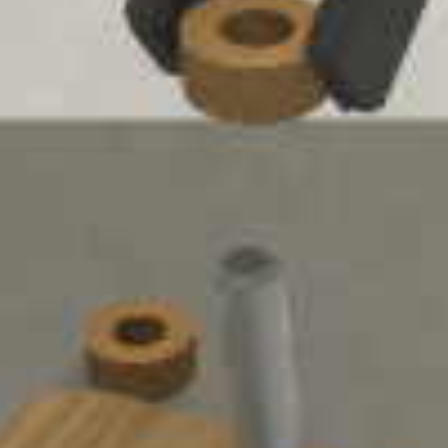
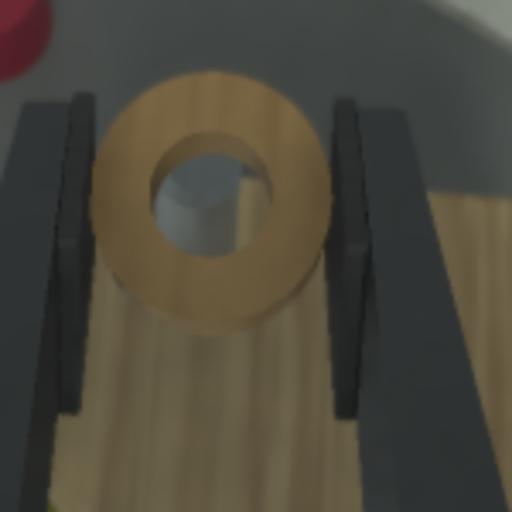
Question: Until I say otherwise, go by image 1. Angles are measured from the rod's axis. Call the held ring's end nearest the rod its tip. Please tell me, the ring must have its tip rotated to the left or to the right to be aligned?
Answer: To the right.

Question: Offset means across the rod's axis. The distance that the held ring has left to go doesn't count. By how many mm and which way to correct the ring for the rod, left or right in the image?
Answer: 3.9 mm left

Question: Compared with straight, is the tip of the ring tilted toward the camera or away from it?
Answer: The tip is tilted 5° toward the camera.

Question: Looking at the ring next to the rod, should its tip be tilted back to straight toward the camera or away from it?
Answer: Its tip should be tilted back away from the camera.

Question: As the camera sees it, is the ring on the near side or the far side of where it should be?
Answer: the far side

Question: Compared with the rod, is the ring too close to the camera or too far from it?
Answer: Too far

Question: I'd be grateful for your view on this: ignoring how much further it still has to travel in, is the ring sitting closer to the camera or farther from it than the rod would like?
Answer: farther
